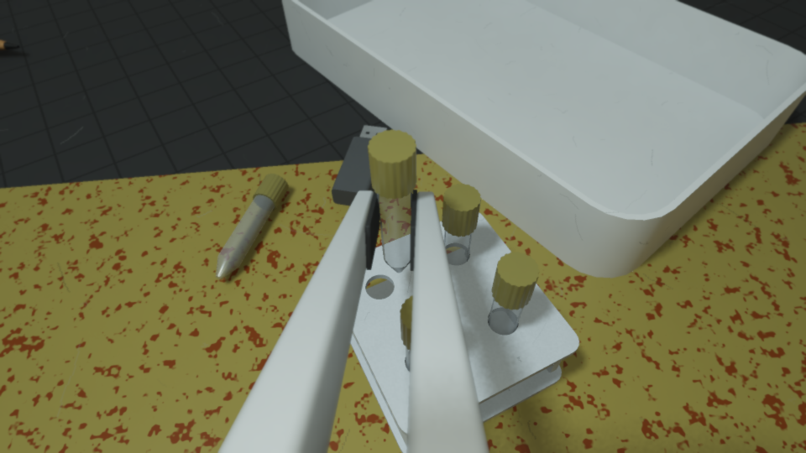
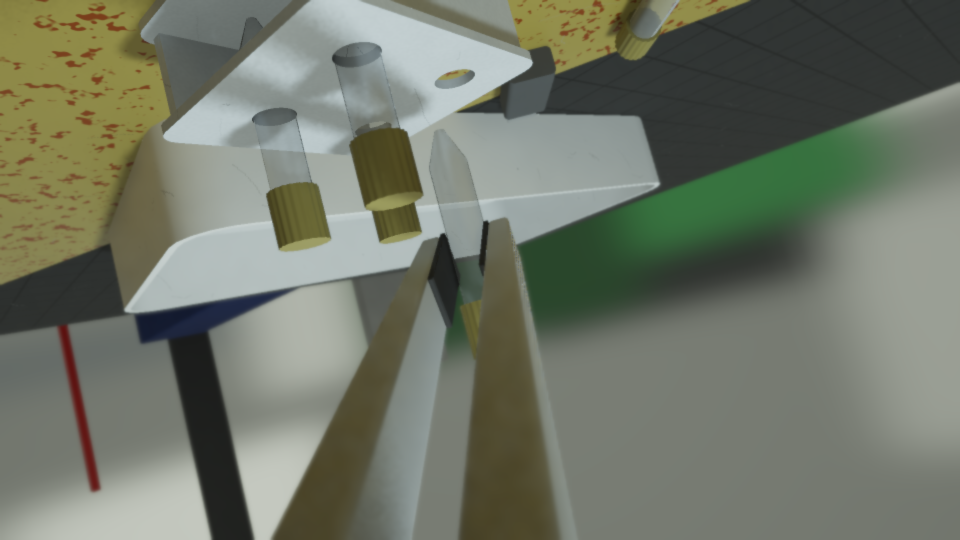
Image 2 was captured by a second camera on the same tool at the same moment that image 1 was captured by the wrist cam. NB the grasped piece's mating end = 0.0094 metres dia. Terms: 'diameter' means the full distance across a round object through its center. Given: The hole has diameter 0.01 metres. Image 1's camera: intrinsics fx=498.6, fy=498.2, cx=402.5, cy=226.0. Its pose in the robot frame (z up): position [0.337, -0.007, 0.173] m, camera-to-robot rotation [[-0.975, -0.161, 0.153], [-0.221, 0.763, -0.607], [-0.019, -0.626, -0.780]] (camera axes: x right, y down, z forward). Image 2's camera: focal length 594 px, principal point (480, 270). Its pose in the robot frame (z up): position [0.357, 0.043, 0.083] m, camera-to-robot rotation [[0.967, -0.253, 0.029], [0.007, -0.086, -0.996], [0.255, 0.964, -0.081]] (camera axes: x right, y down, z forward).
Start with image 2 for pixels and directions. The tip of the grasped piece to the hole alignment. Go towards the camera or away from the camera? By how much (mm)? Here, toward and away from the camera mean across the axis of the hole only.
0.8 mm towards

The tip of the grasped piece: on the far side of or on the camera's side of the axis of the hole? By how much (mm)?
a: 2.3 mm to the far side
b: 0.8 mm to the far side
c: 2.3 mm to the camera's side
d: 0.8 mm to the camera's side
b

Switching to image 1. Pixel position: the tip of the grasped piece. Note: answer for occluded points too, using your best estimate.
(398, 270)

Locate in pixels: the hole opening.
(379, 286)

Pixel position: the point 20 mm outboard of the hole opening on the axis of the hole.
(376, 252)

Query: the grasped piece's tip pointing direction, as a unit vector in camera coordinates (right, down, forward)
[0.02, 0.62, 0.79]

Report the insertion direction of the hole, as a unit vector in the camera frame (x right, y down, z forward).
[0.02, 0.63, 0.78]

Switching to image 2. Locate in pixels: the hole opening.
(454, 79)

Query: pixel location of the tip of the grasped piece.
(439, 130)

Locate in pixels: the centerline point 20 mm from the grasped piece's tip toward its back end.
(460, 210)

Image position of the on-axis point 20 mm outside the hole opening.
(476, 158)

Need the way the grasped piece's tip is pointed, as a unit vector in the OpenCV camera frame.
[-0.26, -0.96, 0.09]

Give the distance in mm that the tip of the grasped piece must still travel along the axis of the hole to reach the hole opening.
10.8 mm

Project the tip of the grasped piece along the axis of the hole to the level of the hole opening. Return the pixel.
(427, 88)

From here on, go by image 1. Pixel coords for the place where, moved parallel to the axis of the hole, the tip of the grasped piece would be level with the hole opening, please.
(399, 287)

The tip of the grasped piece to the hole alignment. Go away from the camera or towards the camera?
away

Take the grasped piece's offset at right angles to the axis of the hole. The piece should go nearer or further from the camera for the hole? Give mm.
Further, 0.9 mm.

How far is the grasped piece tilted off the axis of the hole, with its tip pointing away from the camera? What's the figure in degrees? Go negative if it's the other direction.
1
